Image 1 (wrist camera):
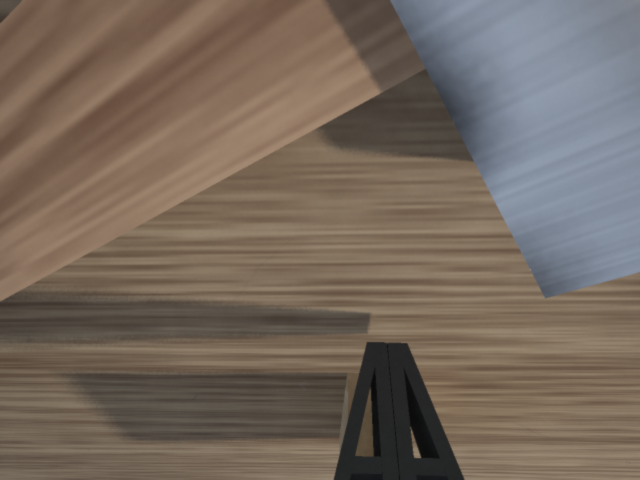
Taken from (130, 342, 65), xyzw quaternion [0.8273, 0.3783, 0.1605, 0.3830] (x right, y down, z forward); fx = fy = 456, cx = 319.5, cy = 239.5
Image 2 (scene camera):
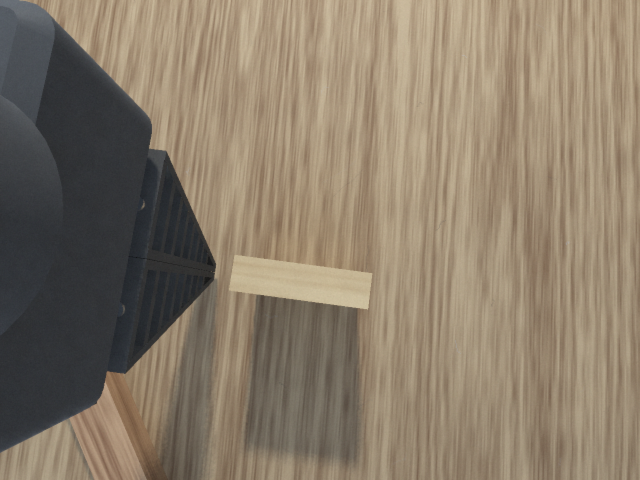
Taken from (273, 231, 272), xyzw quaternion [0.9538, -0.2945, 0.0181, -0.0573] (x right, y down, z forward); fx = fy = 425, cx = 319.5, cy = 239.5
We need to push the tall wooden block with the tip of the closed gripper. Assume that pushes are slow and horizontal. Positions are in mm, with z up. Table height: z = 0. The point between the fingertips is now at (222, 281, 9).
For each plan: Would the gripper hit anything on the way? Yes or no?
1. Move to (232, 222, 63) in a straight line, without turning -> Yes
